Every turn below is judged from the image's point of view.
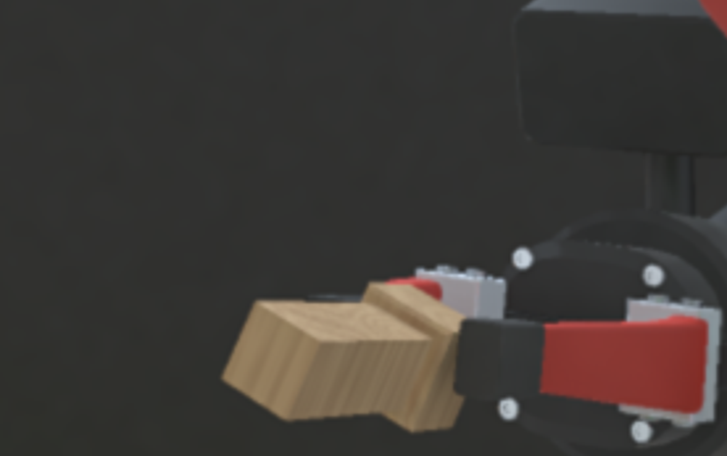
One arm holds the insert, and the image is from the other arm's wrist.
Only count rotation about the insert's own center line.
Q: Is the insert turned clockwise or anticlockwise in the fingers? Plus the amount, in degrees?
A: 20° clockwise
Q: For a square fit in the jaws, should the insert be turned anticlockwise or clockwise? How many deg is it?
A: 20° anticlockwise
